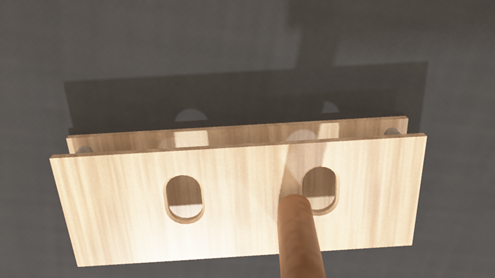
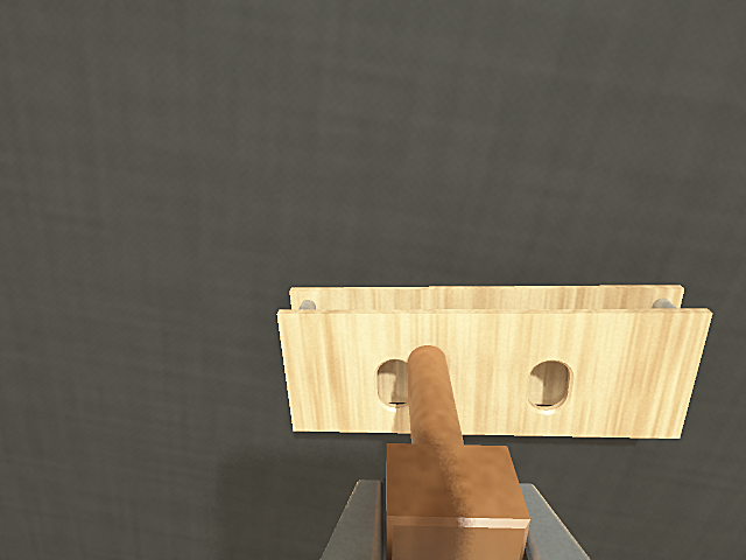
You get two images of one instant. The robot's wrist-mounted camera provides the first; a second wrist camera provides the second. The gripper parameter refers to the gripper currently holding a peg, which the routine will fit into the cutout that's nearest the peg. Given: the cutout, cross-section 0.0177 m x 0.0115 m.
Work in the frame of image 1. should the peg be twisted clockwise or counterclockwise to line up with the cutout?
counterclockwise

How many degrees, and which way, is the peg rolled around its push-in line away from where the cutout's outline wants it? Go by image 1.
3° clockwise.

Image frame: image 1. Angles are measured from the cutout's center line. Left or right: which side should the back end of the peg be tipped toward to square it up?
Right

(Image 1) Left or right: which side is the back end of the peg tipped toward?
Left

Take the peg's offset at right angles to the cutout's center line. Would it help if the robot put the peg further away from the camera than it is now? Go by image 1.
No

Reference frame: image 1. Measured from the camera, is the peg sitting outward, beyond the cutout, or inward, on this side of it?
Outward

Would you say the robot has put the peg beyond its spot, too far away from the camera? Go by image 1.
Yes

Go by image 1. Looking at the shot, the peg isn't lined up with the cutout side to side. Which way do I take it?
Right
